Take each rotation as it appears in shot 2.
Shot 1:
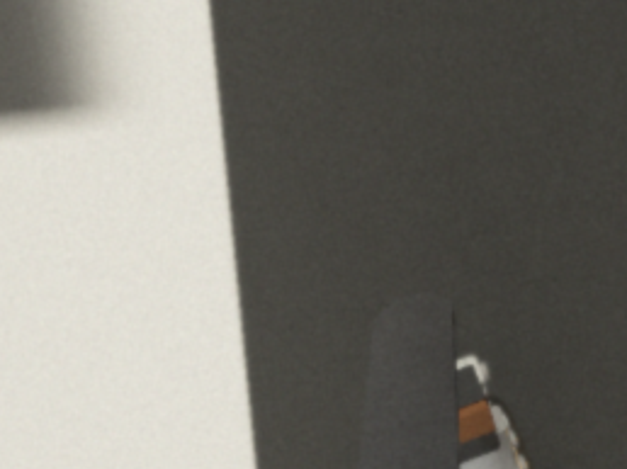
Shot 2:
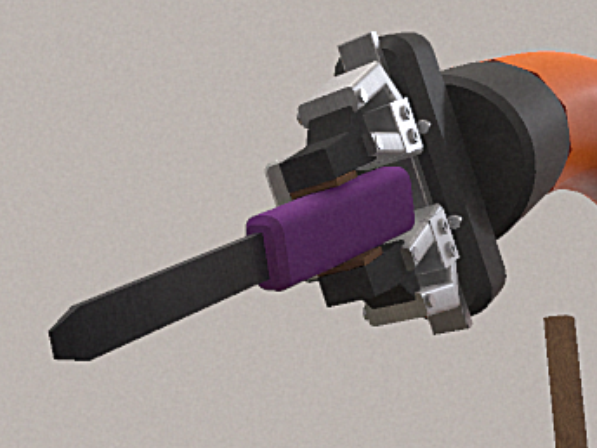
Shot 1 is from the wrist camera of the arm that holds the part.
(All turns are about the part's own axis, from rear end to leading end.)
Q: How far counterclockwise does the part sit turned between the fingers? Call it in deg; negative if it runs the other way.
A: -12
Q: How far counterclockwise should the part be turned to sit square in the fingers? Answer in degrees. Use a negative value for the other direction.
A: 12
